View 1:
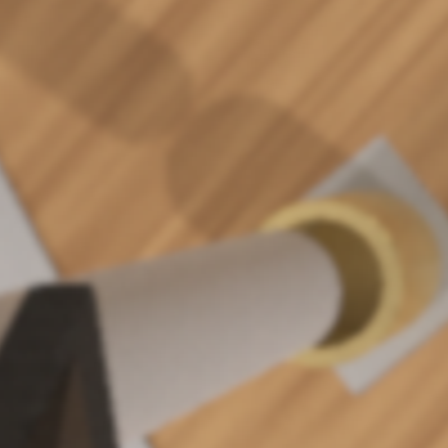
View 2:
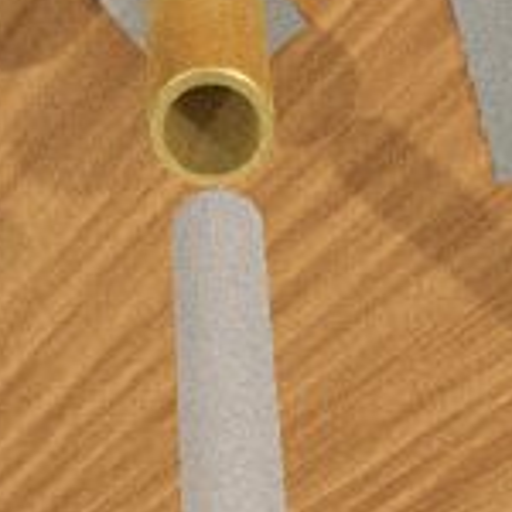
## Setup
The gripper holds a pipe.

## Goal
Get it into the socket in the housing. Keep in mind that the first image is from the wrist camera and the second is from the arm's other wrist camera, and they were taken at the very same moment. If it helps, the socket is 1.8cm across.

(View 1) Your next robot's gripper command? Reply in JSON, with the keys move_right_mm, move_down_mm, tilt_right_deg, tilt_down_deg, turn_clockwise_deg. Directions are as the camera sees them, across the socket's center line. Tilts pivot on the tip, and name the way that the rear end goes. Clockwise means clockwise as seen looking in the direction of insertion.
{"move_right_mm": 0.0, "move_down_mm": 0.9, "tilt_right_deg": 0, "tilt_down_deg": 0, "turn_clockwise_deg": 0}
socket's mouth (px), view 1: [319, 283]
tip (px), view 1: [277, 292]
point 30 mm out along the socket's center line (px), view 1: [264, 304]
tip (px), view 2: [217, 229]
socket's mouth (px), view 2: [211, 131]
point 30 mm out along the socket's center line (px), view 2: [219, 252]
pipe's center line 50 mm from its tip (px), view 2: [231, 462]
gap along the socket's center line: 23.6 mm
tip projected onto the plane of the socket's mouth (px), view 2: [212, 136]
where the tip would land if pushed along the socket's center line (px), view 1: [319, 276]

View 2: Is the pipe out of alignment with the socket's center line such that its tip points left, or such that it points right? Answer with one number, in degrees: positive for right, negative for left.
0
